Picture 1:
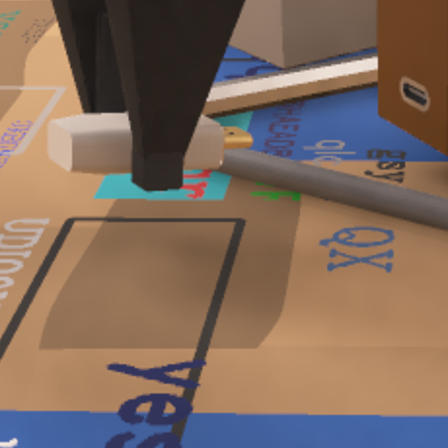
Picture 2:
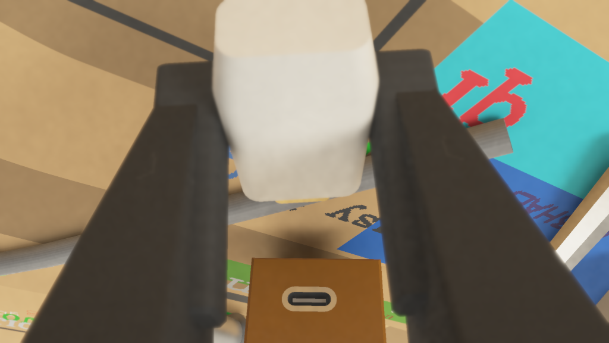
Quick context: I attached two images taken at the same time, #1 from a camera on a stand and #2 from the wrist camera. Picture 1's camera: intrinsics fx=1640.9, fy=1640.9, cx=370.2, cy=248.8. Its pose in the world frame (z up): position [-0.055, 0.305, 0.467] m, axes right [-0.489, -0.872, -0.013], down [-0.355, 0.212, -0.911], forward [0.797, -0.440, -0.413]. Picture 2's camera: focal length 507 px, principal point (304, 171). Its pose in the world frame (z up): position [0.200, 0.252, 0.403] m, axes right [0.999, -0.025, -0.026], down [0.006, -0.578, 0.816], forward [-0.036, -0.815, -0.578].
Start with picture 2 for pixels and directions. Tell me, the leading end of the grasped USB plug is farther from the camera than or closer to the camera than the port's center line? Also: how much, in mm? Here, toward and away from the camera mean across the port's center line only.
1.5 mm farther

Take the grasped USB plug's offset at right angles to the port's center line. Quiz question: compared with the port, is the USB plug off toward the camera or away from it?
Away from it

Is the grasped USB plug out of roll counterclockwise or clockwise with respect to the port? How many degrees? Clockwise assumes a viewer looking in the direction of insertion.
4° counterclockwise

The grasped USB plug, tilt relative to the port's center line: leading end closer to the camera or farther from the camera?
farther

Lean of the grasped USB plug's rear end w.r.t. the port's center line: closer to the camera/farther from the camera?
closer
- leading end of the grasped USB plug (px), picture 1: (243, 136)
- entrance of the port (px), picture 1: (414, 94)
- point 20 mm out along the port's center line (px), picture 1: (320, 112)
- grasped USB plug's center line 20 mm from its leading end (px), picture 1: (138, 141)
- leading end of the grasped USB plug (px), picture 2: (302, 195)
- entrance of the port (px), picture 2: (309, 299)
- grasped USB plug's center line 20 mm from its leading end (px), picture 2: (297, 117)
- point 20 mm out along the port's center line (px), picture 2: (307, 254)
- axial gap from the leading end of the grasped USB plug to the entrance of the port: 35.8 mm
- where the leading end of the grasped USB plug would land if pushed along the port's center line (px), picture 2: (307, 291)
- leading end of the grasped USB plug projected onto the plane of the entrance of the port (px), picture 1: (415, 102)

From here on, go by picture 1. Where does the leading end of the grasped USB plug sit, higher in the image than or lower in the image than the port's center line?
lower

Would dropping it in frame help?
No
